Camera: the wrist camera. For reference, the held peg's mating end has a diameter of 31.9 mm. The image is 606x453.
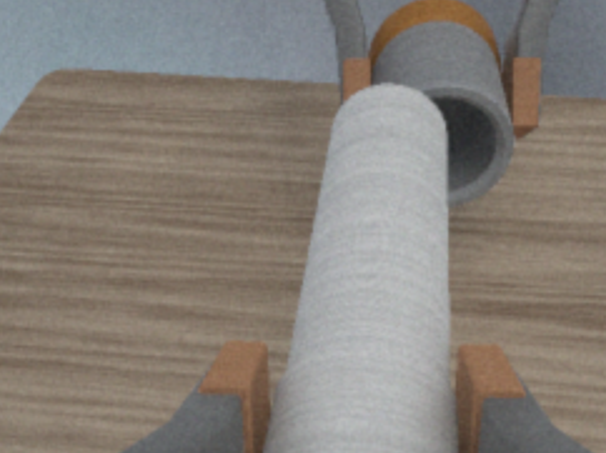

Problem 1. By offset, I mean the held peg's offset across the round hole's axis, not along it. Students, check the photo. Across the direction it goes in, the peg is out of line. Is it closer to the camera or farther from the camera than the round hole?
Closer
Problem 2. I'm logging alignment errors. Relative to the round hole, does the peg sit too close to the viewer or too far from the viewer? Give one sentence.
It sits too close to the viewer.
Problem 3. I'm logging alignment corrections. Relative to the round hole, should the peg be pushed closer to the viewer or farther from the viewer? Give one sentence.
It should be pushed farther from the viewer.
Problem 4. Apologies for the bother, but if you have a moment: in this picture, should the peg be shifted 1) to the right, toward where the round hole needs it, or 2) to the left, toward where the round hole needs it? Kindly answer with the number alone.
1
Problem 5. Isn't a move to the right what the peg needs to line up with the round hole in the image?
Yes
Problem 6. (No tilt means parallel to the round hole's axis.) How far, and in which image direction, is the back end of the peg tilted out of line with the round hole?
4° to the left
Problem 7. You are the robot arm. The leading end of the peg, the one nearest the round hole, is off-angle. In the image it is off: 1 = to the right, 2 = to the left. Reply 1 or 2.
1
